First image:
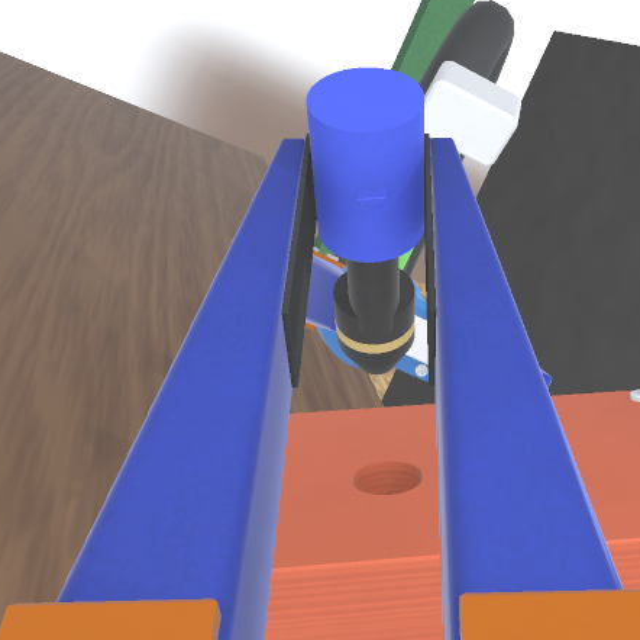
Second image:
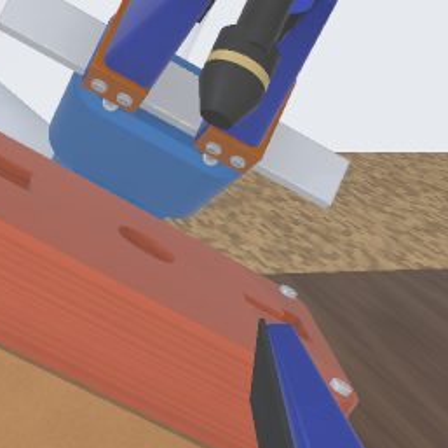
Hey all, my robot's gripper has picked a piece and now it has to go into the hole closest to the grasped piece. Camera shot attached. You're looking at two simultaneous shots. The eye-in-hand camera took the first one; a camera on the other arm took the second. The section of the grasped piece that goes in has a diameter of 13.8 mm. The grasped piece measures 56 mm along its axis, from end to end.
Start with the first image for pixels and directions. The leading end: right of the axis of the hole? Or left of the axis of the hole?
Left
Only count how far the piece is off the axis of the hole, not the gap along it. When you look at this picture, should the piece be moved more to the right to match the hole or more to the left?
right
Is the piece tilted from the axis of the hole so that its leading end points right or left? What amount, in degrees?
0.2° left
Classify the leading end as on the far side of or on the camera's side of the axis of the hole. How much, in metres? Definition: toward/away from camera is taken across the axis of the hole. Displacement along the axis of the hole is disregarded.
0.0089 m to the camera's side
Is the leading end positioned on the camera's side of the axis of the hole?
Yes
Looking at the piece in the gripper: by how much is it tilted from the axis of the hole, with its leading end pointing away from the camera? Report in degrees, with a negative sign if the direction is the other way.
+29.3
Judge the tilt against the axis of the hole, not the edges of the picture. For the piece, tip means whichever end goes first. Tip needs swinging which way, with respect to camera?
Toward the camera.
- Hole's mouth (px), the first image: (387, 477)
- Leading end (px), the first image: (377, 359)
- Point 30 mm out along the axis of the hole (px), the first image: (380, 331)
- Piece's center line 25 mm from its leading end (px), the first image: (372, 257)
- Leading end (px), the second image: (216, 119)
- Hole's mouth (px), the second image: (147, 244)
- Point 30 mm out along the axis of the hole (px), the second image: (222, 114)
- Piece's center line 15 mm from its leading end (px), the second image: (245, 56)
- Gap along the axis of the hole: 0.0277 m
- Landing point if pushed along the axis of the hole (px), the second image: (149, 234)
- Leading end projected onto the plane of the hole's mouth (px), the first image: (383, 500)
